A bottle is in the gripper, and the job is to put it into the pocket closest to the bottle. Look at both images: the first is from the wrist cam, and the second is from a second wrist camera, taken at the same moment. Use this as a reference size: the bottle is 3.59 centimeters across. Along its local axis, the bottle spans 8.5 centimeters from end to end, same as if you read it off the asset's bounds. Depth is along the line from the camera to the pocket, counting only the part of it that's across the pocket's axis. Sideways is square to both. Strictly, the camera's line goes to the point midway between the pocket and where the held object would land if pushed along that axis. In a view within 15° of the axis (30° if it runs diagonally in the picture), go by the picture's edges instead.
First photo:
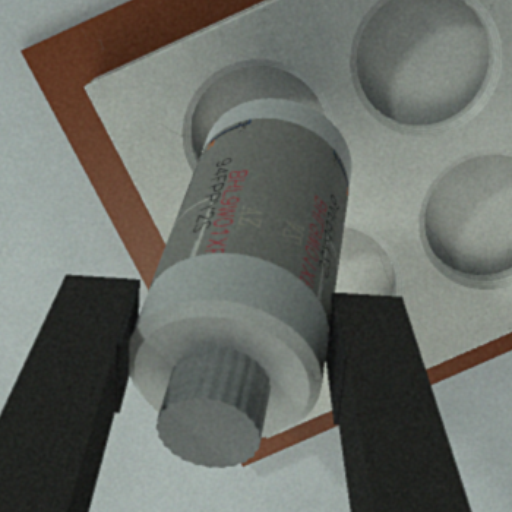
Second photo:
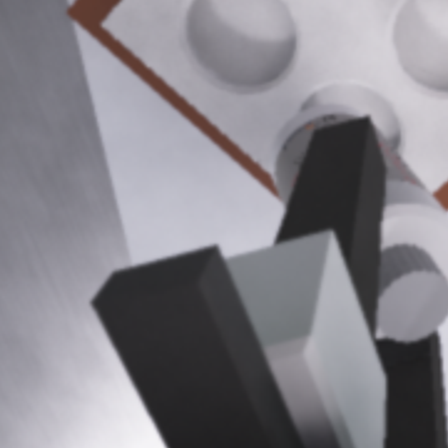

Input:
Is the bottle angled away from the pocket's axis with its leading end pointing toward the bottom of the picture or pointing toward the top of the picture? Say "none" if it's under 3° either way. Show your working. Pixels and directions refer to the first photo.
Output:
Leading end at (278, 158)
50 mm back along its center line: (243, 295)
If it were straight, that would be at (286, 214)
The difference has a component of 86.0 px toward the bottom of the picture
At about 4.85 px/mm, that's 86.0 / 4.85 = 17.7 mm
Its tail end leans asin(17.7 / 50) = 21° that way, so its leading end points toward the top of the picture
Answer: Up
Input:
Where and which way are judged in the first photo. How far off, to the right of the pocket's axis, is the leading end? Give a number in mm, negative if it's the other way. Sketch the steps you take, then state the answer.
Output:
Leading end at (278, 158), pocket at (259, 136)
Gap along the axis ≈ 29.4 mm
Pushed straight in, it lands at (275, 135)
Its miss has a component of 16.4 px right
Scale that way ≈ 3.66 px/mm
Offset = 16.4 / 3.66 = 4.5 mm
Answer: +4.5
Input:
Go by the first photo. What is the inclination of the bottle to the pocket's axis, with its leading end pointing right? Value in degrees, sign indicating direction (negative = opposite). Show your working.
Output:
Leading end at (278, 158)
50 mm back along its center line: (243, 295)
If it were straight, that would be at (286, 214)
The difference has a component of 43.6 px left
At about 5.11 px/mm, that's 43.6 / 5.11 = 8.5 mm
Its tail end leans asin(8.5 / 50) = 10° that way, so its leading end points right
Answer: +10
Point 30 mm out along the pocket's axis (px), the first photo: (260, 159)
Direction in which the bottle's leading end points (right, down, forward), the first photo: [0.10, -0.59, 0.80]
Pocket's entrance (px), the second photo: (346, 135)
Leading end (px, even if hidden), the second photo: (326, 155)
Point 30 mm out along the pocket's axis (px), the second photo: (332, 168)
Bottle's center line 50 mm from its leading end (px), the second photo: (370, 229)
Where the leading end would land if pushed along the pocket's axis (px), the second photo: (341, 124)
